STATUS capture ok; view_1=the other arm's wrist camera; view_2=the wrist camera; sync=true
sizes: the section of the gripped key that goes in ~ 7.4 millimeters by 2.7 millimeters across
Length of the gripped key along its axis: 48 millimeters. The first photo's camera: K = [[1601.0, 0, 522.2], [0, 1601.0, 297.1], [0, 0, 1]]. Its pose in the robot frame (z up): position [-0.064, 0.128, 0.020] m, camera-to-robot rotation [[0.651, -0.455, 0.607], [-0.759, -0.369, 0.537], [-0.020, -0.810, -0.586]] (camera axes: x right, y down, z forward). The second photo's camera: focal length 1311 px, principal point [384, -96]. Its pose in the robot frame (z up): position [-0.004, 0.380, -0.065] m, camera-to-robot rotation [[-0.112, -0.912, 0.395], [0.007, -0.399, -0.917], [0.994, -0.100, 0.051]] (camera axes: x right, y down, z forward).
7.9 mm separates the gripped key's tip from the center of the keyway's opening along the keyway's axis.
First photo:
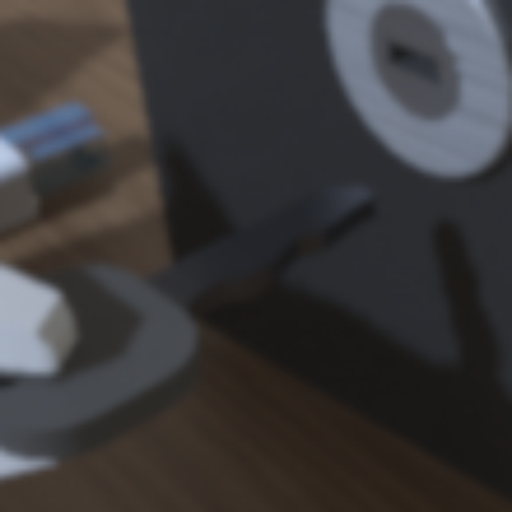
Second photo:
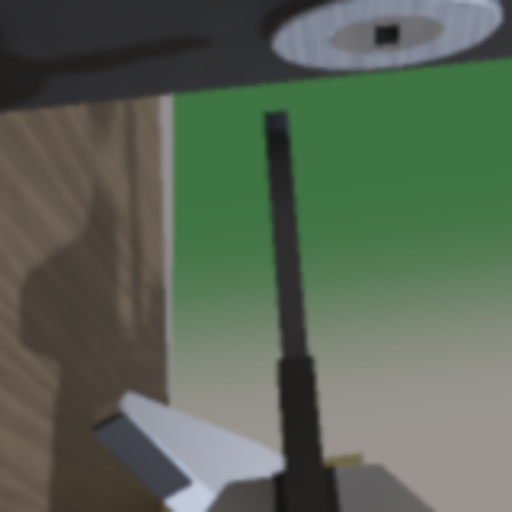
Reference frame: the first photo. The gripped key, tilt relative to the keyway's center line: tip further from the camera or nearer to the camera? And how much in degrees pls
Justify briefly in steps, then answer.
If it were straight, the gripped key would be seen about 55° from end-on
It's seen about 58° from end-on
Its rear end leans 58 - 55 = 3° further from the camera, so its tip points nearer to the camera
So: 3° nearer
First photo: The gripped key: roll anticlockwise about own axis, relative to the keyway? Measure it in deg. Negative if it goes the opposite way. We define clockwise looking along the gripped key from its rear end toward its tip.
-3
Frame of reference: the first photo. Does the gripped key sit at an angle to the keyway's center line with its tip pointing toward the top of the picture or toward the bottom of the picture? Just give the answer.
down
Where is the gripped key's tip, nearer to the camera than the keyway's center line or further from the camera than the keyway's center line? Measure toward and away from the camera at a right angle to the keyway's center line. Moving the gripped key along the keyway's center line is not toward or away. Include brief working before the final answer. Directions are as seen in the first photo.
The first photo: tip at [368, 200], keyway at [414, 62]
The second photo: tip at [275, 114], keyway at [386, 35]
Let g be the gap along the axis, d the offset away from the first photo's camera, and s the offset downward in the first photo
s ≈ 10.3 mm
In the first photo it looks 11.2 mm out along the axis: 0.78 g + 0.62 d - 0.02 s = 11.2
In the second photo it looks 7.3 mm out along the axis: 0.95 g - 0.25 d + 0.18 s = 7.3
Solving: g = 7.9 mm, d = 8.4 mm
So: further
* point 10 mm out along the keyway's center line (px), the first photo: [345, 98]
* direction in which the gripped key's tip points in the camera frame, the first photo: [0.70, -0.43, 0.57]
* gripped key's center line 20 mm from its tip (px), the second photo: [290, 297]
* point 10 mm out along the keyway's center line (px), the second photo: [396, 120]
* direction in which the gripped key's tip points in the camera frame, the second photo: [-0.11, -0.88, 0.45]
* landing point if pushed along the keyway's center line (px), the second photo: [270, 46]
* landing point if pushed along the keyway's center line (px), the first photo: [419, 170]
